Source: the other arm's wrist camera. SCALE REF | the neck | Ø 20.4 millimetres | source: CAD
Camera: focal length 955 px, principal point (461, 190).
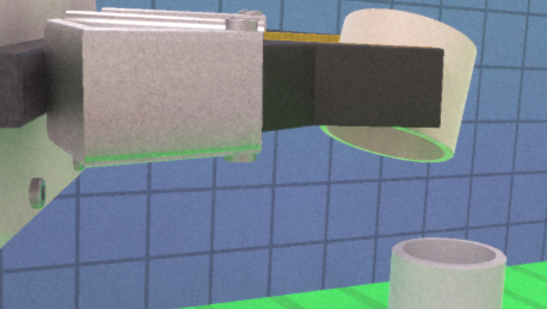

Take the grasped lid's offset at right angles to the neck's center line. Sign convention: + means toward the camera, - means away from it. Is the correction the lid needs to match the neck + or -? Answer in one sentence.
The correction is +.
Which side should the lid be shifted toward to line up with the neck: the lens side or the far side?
the lens side
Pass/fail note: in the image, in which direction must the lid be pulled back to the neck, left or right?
Right
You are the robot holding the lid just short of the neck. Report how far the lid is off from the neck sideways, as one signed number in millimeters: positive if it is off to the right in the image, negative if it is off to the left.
-12.9 mm
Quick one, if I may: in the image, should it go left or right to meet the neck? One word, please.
right
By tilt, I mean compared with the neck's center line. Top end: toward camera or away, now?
away
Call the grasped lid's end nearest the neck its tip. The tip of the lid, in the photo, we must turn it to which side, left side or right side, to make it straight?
right
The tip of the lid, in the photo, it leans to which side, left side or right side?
left
